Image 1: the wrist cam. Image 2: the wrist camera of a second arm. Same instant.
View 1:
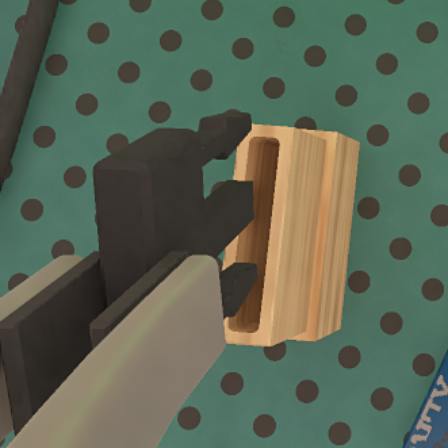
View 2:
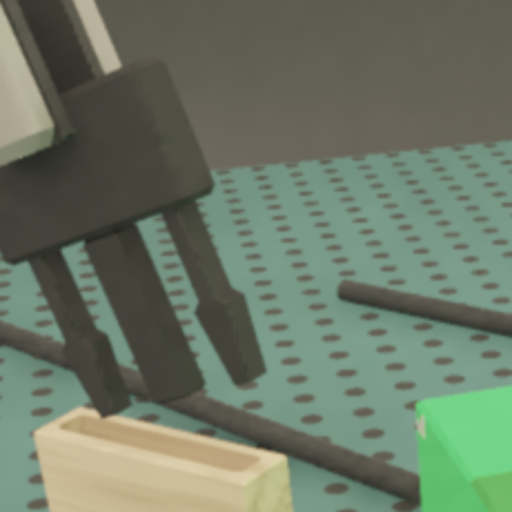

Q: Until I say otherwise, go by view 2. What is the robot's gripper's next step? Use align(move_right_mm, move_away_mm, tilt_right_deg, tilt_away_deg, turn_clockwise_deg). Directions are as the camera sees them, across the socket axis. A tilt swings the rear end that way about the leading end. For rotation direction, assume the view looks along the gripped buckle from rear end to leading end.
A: align(-4.7, 4.3, 15, -14, 2)
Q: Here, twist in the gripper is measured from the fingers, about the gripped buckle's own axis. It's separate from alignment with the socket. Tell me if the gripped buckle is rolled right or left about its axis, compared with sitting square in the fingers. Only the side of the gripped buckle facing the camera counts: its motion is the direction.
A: Left
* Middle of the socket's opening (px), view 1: [254, 233]
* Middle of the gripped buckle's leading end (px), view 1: [241, 198]
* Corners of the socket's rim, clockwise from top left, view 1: [249, 135], [280, 138], [258, 333], [227, 331]
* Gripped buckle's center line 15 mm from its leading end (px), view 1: [210, 227]
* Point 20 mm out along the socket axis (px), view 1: [215, 234]
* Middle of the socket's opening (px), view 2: [156, 442]
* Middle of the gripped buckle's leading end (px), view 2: [181, 396]
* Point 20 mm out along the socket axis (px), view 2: [136, 318]
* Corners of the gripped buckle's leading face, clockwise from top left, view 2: [99, 419], [118, 408], [269, 370], [250, 382]
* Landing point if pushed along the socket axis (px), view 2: [189, 449]
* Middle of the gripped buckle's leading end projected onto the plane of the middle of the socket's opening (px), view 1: [257, 199]
